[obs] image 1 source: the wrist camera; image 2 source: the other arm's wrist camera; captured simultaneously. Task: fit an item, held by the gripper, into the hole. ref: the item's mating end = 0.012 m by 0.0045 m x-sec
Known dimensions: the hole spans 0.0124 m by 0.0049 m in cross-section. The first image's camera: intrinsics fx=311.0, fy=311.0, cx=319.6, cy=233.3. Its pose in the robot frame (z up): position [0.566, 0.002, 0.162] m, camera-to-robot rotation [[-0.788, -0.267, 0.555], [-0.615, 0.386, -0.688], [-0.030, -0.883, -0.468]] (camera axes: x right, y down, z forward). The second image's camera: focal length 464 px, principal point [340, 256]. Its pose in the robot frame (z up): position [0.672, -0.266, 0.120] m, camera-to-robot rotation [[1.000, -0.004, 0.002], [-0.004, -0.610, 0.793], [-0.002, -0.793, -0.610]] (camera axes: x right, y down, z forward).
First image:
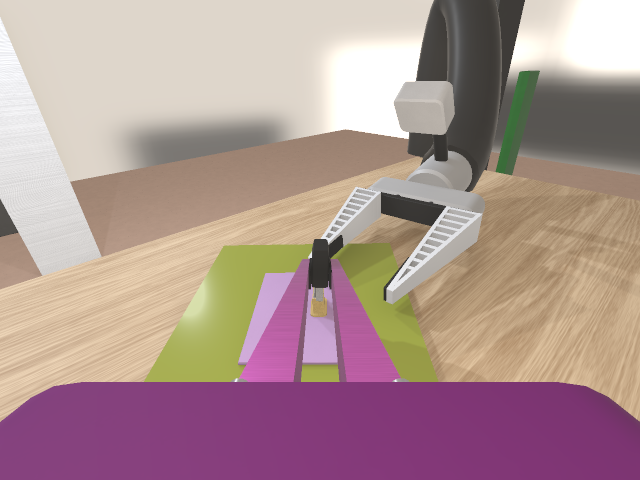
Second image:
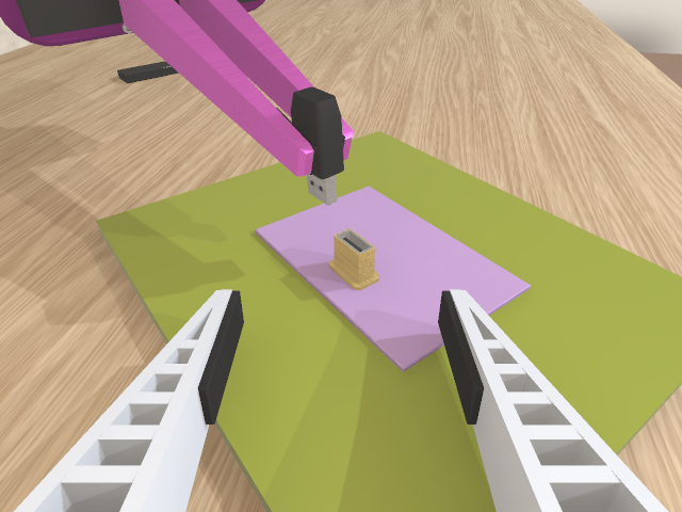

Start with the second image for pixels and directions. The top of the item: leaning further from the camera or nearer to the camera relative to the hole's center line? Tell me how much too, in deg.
1.3° nearer
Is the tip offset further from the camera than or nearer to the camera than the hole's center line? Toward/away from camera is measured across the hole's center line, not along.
Further
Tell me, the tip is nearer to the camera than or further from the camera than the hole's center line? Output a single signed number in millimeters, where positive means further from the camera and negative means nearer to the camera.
12.7
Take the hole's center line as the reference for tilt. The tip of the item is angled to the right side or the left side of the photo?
It is angled to the right side.
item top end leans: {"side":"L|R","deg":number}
{"side":"L","deg":2.8}
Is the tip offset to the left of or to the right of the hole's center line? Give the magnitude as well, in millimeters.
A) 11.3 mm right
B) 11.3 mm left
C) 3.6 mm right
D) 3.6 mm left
B
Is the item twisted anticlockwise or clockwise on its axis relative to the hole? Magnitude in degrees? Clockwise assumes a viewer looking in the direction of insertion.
1.3° anticlockwise
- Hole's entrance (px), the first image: [318, 291]
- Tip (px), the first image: [319, 295]
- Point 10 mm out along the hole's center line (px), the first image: [317, 280]
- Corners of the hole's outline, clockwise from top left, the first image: [315, 286], [321, 286], [321, 297], [314, 297]
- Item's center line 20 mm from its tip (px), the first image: [320, 269]
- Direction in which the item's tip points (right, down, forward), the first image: [-0.02, 0.88, 0.48]
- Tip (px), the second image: [322, 197]
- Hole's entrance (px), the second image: [354, 241]
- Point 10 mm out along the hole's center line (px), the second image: [354, 217]
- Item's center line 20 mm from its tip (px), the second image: [318, 146]
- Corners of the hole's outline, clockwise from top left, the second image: [338, 235], [349, 231], [370, 247], [359, 252]
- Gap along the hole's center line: 10.7 mm
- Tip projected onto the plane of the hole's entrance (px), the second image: [323, 221]
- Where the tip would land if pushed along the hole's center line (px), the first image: [319, 308]
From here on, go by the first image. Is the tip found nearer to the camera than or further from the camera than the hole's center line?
Nearer
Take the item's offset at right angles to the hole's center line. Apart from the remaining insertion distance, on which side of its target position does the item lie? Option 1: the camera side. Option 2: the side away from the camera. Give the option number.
1
